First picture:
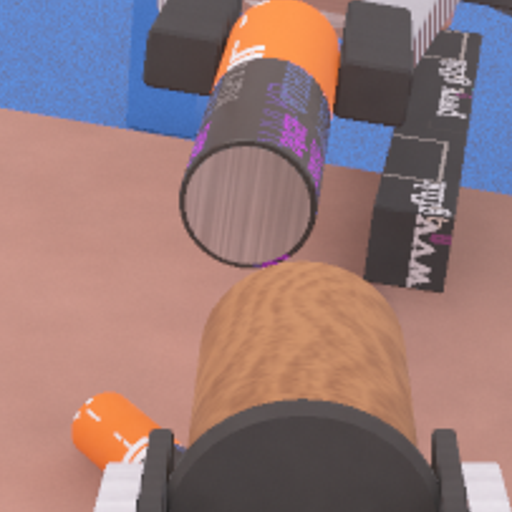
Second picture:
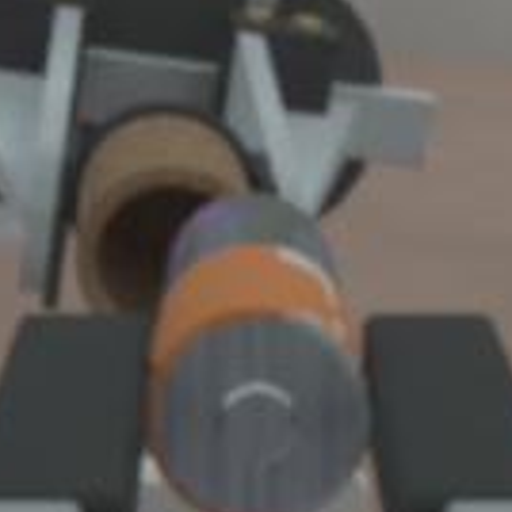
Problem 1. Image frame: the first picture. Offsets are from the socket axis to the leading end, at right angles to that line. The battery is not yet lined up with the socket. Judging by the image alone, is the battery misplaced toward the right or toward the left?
Toward the left

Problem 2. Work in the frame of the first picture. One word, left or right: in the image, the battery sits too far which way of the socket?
left

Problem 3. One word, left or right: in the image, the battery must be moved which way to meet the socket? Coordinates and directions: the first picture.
right

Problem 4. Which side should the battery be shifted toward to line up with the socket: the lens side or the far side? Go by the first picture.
the far side

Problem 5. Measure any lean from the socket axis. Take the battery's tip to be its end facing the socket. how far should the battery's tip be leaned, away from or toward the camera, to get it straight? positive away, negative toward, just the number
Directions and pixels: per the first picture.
-3°

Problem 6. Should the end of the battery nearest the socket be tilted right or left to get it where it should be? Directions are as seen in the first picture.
right

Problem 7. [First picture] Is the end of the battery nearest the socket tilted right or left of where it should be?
left

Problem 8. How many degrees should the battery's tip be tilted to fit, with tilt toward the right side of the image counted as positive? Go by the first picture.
4°
